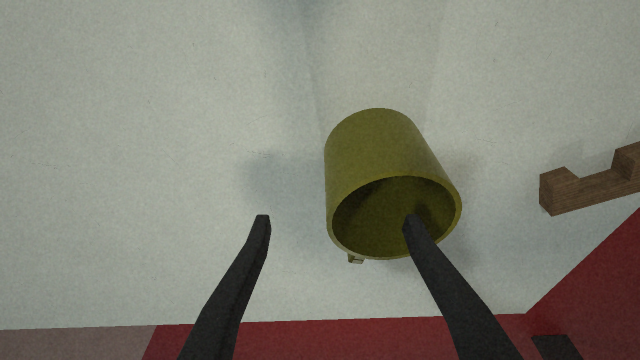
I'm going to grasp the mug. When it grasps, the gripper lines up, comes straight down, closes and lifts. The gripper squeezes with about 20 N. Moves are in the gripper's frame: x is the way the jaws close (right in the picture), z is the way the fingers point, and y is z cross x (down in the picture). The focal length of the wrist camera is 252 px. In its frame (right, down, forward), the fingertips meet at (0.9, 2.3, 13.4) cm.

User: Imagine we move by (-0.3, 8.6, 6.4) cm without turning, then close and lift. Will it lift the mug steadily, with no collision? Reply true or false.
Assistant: false
